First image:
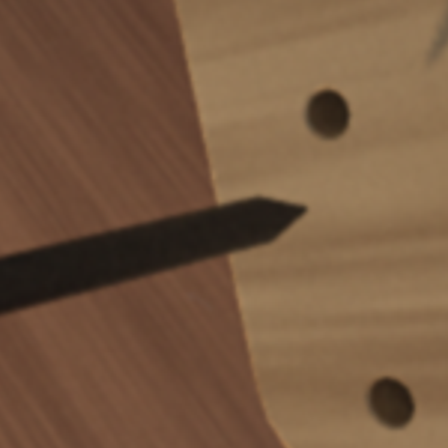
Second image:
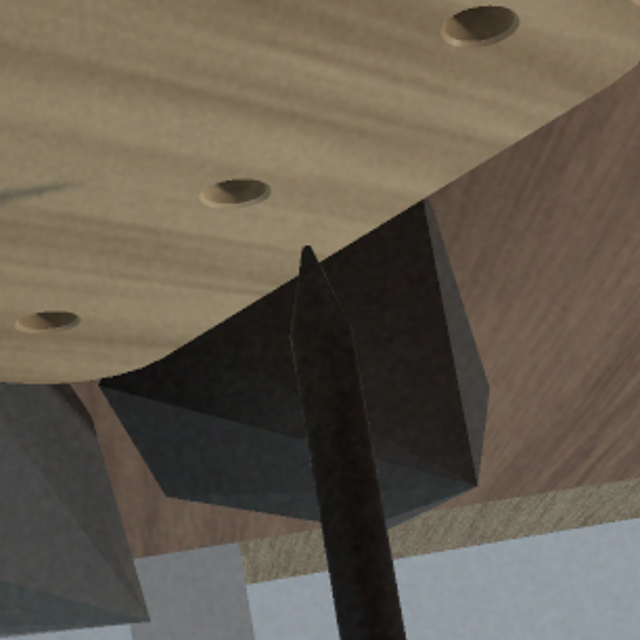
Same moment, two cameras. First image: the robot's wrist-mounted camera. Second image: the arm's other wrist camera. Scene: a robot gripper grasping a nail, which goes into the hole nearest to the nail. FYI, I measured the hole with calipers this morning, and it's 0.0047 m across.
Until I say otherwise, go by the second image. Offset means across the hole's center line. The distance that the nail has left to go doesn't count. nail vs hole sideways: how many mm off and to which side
4.4 mm, right
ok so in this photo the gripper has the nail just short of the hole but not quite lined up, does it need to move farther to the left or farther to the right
farther to the left
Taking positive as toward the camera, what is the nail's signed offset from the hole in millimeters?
+7.0 mm
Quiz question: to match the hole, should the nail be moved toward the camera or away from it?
Away from it
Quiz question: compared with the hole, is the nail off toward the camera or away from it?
Toward it
